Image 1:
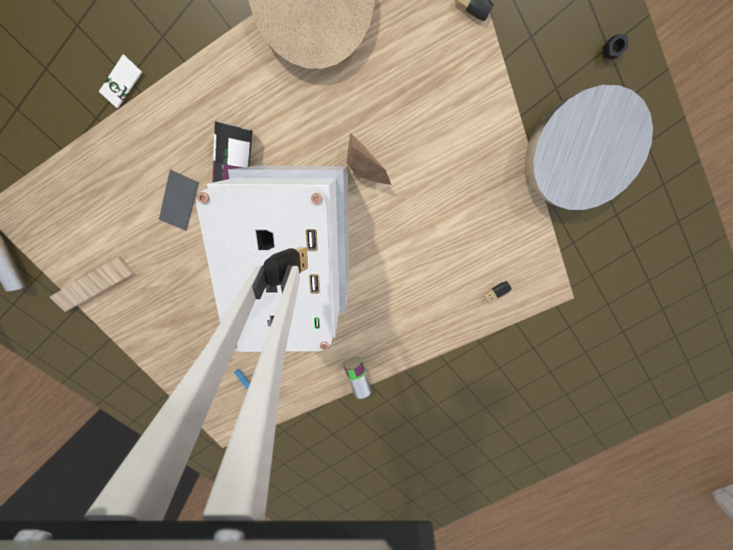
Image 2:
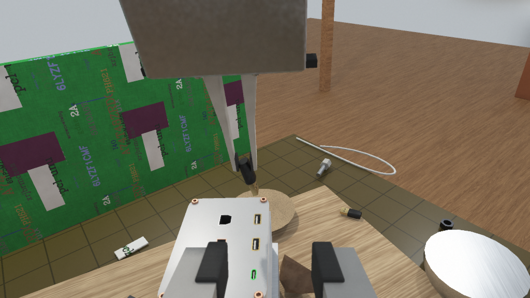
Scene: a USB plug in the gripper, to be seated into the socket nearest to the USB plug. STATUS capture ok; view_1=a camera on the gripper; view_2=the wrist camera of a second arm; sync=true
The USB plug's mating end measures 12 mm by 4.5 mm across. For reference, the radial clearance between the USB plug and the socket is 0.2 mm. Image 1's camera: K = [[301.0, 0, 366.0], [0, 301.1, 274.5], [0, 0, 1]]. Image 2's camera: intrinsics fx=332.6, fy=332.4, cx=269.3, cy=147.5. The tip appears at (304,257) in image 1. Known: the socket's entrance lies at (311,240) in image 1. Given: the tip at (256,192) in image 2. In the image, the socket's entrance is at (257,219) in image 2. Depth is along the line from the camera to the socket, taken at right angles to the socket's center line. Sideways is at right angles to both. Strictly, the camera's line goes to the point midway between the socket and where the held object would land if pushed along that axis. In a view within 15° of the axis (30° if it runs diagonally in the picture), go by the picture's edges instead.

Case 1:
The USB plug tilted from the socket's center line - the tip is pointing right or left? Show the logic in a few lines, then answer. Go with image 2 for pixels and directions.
Tip at (256,192)
30 mm back along its center line: (243,162)
If it were straight, that would be at (253,162)
The difference has a component of 10.1 px left
At about 1.22 px/mm, that's 10.1 / 1.22 = 8.3 mm
Its tail end leans asin(8.3 / 30) = 16° that way, so its tip points right
=> Right
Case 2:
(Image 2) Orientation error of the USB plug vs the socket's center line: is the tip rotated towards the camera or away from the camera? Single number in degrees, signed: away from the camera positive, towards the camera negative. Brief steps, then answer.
Tip at (256,192)
30 mm back along its center line: (243,162)
If it were straight, that would be at (253,162)
The difference has a component of 2.5 px away from the camera
At about 0.65 px/mm, that's 2.5 / 0.65 = 3.8 mm
Its tail end leans asin(3.8 / 30) = 7° that way, so its tip points towards the camera
=> -7
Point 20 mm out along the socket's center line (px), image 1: (306,249)
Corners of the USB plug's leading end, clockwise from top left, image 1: (299,246), (307,246), (308,268), (300,268)
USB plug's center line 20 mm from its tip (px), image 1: (284,266)
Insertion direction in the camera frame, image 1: [-0.01, -0.38, 0.92]
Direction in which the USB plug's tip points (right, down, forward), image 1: [0.27, -0.27, 0.92]
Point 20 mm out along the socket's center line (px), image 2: (256,201)
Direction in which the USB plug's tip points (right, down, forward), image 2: [0.32, 0.87, 0.37]
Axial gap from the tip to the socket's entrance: 31.1 mm
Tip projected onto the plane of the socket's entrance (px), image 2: (258,219)
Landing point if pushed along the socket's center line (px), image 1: (312,241)
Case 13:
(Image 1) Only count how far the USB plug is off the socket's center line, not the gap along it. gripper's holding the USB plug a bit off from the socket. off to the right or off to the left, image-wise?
to the right
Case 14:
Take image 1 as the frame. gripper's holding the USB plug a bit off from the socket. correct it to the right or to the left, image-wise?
to the left
